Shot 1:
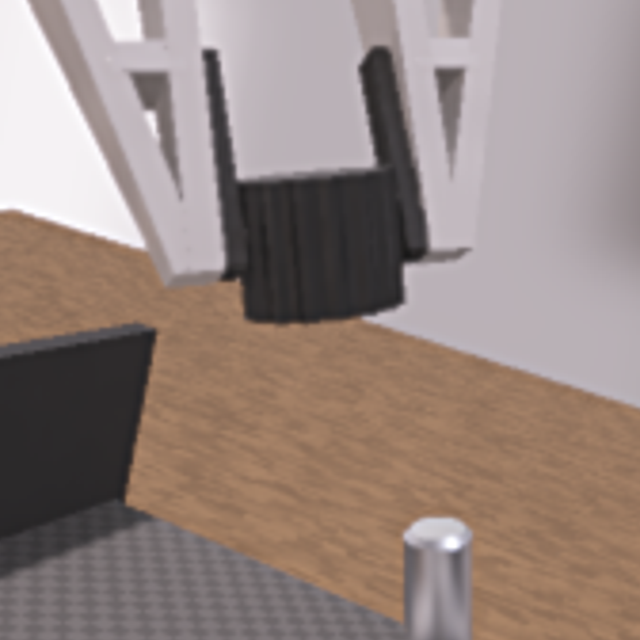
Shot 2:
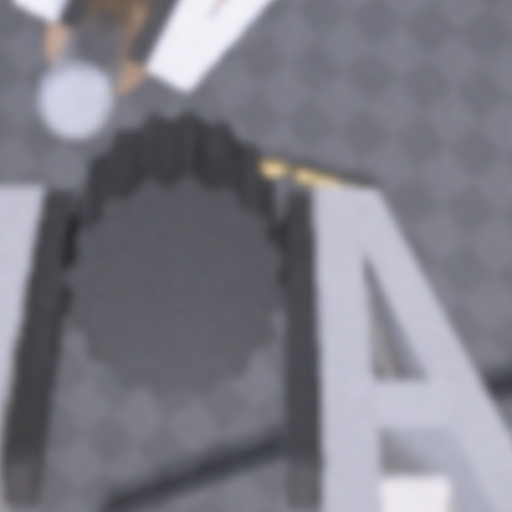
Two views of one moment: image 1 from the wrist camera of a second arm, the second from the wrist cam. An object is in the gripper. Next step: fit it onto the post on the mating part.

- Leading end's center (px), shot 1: (325, 309)
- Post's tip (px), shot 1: (437, 528)
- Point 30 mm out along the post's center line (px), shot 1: (436, 242)
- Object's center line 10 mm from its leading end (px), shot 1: (317, 209)
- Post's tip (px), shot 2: (73, 102)
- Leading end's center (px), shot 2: (177, 208)
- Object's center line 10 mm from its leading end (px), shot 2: (176, 265)
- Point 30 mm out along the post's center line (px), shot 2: (28, 206)
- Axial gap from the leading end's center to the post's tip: 23.8 mm
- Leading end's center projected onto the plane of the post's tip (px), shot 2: (191, 125)
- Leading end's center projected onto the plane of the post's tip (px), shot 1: (329, 540)
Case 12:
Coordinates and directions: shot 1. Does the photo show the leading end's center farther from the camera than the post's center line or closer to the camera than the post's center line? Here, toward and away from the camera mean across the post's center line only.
Closer
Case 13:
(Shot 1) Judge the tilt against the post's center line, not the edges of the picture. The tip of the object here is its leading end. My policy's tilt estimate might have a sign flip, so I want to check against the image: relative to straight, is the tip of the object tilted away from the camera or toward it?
The tip is tilted toward the camera.
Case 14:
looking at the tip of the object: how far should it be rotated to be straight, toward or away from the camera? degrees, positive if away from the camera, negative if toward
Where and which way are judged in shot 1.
+4°
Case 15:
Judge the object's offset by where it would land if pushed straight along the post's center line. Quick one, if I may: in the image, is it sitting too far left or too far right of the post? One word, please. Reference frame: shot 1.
left
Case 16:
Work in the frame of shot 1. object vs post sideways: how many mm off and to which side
11.1 mm, left
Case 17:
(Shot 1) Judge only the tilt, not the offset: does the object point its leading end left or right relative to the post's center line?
Right
